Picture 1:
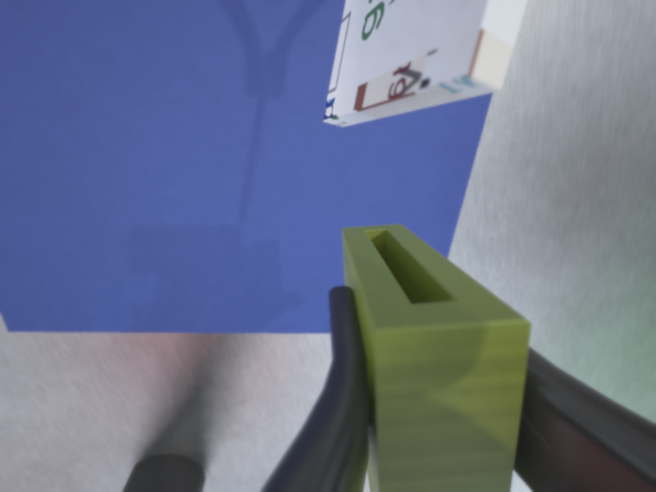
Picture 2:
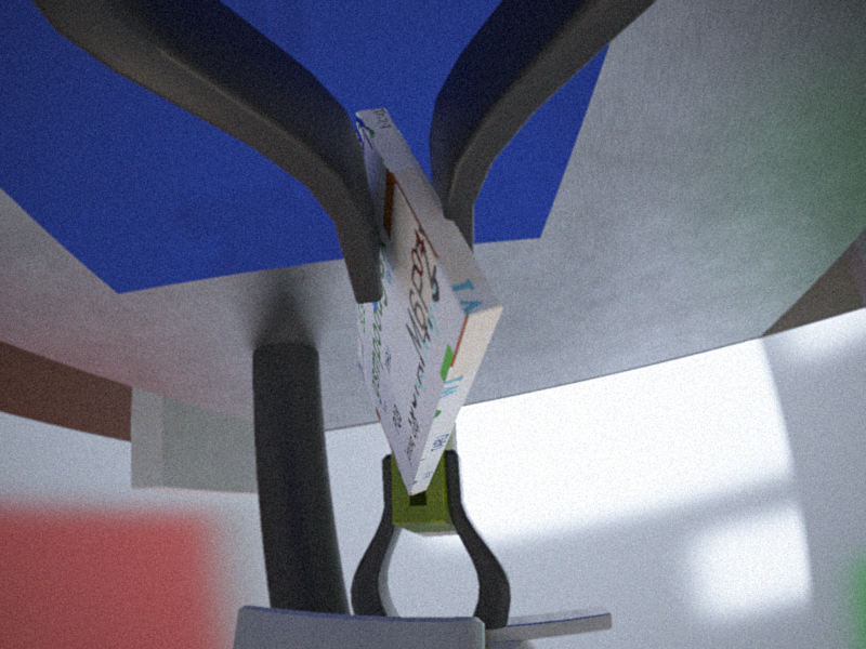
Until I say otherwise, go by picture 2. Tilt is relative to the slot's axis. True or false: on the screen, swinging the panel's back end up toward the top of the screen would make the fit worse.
True

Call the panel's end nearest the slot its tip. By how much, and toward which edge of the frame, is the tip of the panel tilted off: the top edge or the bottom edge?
4° toward the bottom edge

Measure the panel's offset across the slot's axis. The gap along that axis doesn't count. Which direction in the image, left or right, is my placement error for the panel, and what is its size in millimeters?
Left, 2 mm

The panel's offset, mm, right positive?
-2 mm

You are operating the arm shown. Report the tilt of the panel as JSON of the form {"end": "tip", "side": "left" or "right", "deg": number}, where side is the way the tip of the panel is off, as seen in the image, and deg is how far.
{"end": "tip", "side": "left", "deg": 15}

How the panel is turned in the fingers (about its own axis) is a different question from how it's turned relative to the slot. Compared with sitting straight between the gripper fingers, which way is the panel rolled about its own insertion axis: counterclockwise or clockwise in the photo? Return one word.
counterclockwise

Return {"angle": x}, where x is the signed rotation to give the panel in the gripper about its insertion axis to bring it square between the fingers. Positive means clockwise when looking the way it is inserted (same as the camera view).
{"angle": 15}

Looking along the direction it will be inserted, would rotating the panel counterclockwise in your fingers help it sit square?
No

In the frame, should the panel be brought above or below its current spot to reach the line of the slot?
Above

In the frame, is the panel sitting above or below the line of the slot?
Below

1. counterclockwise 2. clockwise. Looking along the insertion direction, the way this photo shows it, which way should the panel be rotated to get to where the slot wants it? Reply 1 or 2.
2

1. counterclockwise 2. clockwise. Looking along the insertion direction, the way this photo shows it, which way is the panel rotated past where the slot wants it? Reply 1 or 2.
1
